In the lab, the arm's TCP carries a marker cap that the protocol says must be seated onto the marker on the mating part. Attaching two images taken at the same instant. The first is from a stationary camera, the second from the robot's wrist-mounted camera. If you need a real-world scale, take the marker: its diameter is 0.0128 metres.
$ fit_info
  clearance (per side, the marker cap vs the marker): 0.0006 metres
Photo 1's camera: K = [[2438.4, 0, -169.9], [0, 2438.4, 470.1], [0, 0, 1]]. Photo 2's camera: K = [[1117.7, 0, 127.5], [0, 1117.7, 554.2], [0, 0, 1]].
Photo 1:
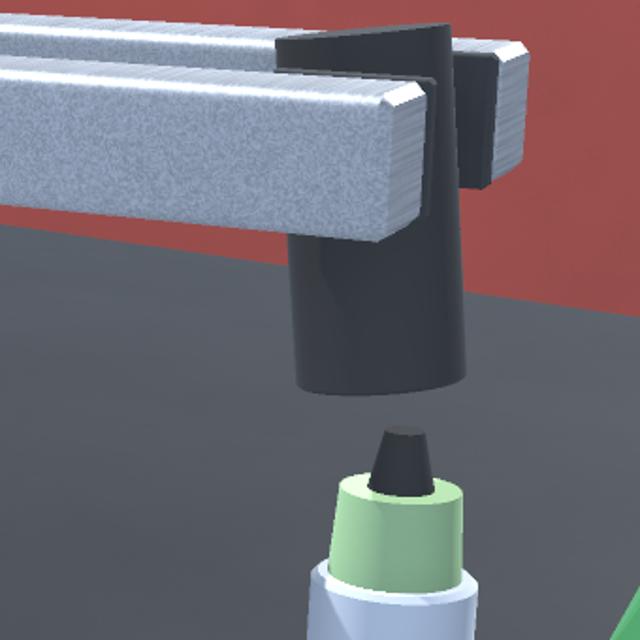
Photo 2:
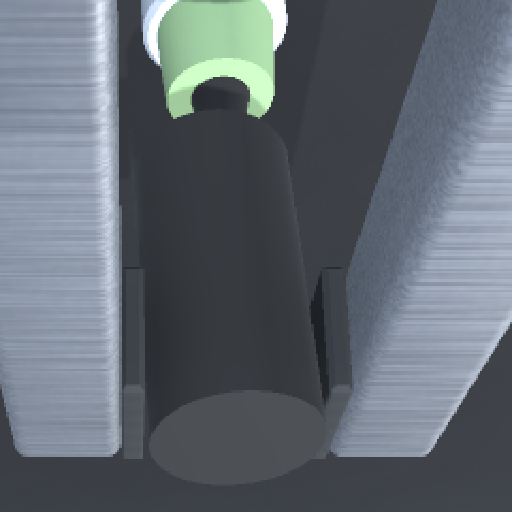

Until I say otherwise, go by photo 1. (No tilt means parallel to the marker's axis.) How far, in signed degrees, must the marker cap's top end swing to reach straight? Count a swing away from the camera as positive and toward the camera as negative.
-2°
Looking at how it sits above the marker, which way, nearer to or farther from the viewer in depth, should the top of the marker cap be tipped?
Toward the viewer
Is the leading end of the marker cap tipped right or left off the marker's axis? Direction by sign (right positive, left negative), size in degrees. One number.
+7
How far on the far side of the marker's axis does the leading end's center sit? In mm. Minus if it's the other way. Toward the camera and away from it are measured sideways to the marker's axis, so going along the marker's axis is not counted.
-1.3
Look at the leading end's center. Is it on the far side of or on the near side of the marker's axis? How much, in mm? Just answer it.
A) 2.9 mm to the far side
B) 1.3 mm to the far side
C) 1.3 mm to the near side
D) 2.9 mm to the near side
C
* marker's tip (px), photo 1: (405, 430)
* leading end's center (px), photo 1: (380, 380)
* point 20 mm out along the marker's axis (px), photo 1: (421, 222)
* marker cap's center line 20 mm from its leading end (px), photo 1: (369, 169)
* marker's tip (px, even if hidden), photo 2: (224, 141)
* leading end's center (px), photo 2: (209, 168)
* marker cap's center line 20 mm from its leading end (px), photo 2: (226, 326)
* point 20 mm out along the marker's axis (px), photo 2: (238, 307)
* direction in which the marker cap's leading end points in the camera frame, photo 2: [-0.05, -0.90, 0.44]
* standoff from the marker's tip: 5.0 mm
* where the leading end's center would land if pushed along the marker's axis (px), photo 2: (206, 129)
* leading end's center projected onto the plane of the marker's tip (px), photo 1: (377, 431)
